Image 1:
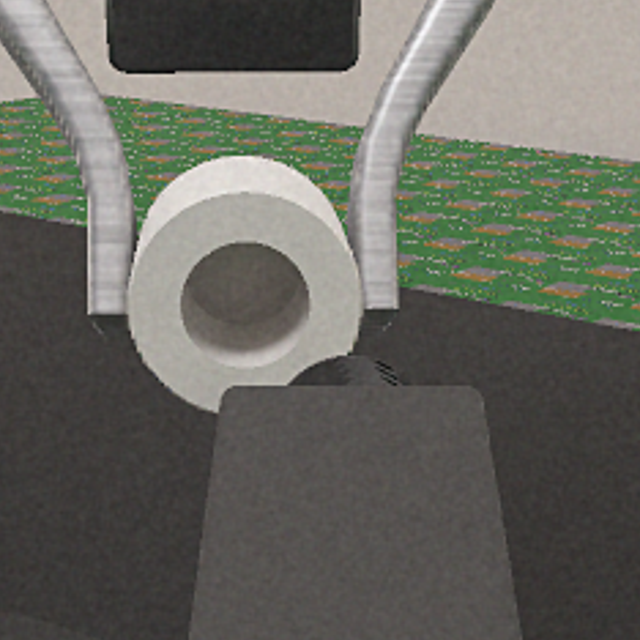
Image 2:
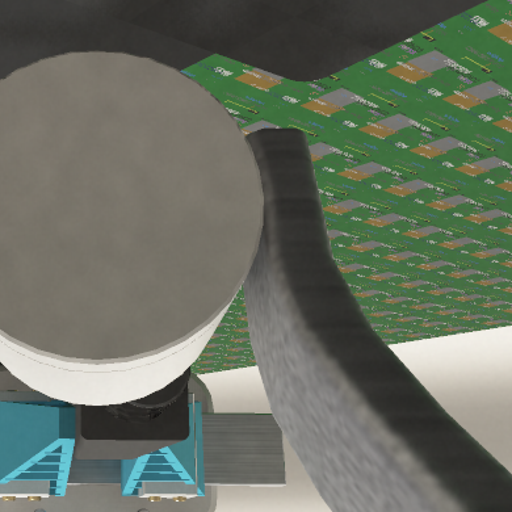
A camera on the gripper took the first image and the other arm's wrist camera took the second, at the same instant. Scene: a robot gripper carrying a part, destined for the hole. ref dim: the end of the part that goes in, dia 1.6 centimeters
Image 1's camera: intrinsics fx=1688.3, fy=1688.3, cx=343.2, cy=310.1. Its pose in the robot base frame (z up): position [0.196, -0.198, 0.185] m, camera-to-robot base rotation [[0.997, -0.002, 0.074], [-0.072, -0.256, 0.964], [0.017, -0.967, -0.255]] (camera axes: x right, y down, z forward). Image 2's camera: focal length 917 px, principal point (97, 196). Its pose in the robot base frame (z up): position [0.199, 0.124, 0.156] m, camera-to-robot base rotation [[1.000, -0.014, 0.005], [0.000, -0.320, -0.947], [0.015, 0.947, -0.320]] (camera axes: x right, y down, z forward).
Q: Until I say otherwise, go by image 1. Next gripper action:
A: Swing the part's rear end 4 deg to the right, pivoting on its tip. Shift the part 9 mm to the left and 1 mm toward the bottom of the picture. Then push it straight in.
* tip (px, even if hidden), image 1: (350, 429)
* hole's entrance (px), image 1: (245, 305)
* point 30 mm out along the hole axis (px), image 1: (249, 367)
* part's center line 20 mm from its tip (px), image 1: (351, 497)
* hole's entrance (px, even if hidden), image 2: (97, 277)
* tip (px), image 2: (148, 364)
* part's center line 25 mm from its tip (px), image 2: (133, 386)
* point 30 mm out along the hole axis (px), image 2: (97, 327)
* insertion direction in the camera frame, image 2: [0.00, -0.34, -0.94]
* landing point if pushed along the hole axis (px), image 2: (173, 285)
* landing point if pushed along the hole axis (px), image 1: (316, 296)
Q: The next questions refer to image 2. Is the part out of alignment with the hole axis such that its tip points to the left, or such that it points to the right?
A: right
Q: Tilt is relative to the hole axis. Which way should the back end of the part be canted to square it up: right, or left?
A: It should be canted right.
